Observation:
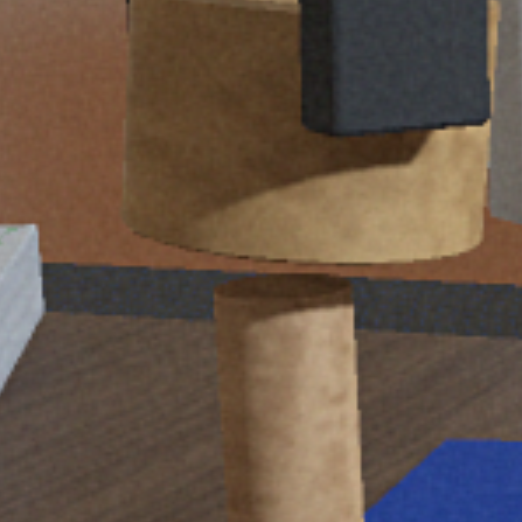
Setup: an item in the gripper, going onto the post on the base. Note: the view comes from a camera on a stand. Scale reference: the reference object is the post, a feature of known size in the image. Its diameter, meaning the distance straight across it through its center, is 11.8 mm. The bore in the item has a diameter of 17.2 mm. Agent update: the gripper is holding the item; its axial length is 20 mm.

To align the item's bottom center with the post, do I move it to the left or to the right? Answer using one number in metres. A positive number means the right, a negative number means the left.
-0.0019

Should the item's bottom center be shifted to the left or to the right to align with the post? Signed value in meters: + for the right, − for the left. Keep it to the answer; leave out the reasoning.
-0.0019
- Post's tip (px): (282,286)
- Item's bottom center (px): (301,229)
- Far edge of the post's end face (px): (281,273)
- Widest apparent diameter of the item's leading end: 360 px
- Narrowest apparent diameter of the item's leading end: 66 px
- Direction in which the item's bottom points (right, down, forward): [-0.06, 0.96, 0.26]
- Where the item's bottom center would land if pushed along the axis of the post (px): (304,282)
